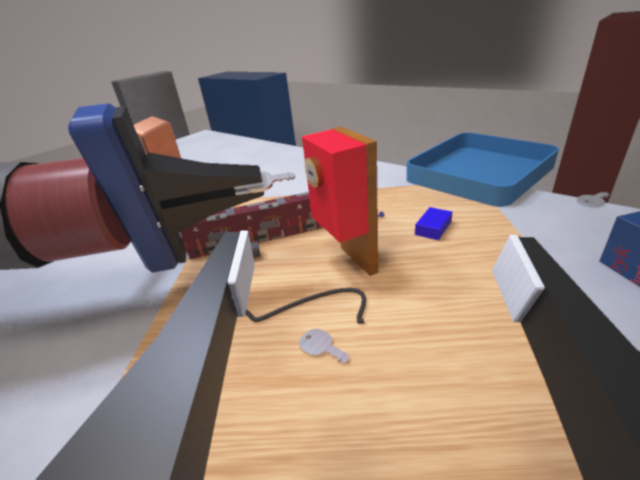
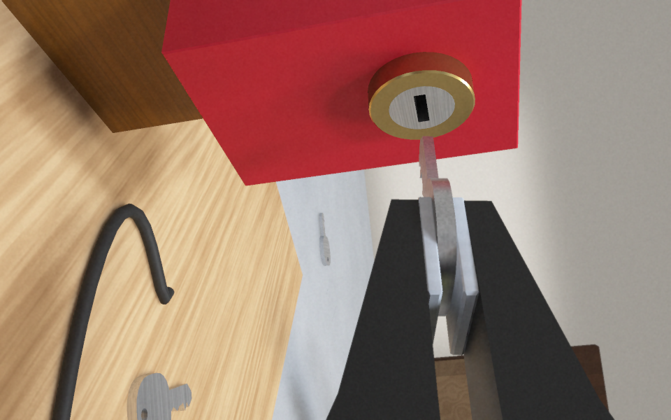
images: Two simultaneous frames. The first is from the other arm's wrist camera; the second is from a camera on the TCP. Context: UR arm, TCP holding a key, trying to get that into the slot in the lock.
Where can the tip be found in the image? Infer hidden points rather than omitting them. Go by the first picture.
(295,175)
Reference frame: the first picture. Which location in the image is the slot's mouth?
(310,173)
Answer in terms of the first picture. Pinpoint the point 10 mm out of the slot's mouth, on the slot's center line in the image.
(299,176)
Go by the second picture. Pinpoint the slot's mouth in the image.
(421,108)
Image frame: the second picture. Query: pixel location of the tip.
(424,144)
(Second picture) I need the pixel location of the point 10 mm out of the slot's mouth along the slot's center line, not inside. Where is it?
(425,143)
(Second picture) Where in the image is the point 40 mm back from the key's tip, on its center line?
(441,292)
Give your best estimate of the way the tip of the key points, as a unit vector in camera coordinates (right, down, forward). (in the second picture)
[0.02, -0.70, 0.71]
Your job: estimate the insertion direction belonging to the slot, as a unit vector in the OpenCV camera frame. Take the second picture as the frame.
[-0.01, -0.86, 0.52]
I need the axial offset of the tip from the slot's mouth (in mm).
12 mm
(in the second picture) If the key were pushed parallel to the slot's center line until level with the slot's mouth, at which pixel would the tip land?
(420,99)
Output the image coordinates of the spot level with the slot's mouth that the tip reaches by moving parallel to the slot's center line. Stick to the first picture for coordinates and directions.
(309,172)
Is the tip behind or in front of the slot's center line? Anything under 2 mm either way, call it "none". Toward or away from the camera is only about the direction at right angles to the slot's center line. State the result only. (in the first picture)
Behind
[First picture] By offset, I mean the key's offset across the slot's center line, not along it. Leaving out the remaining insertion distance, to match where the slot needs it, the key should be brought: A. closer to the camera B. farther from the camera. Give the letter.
A
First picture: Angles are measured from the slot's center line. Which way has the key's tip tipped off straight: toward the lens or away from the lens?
Toward the lens, by 13°.
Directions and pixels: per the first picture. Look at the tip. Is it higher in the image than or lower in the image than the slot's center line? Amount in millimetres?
Higher, 1 mm
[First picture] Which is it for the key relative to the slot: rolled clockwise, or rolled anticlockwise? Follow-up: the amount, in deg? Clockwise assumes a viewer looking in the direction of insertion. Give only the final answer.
Clockwise, 13 degrees
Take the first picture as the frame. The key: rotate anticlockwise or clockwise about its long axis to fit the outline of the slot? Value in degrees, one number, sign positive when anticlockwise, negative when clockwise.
+13
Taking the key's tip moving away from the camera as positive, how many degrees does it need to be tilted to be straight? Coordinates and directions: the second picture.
-14°
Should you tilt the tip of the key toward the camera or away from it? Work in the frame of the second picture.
toward
